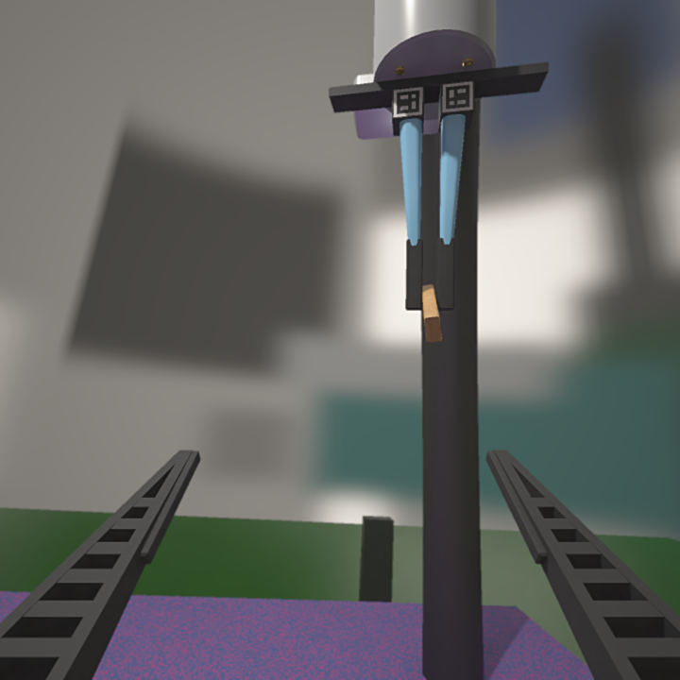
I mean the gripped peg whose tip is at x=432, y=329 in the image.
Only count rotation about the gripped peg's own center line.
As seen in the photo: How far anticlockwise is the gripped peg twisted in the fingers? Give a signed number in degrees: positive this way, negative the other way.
8

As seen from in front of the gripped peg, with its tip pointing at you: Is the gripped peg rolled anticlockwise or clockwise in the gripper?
Anticlockwise
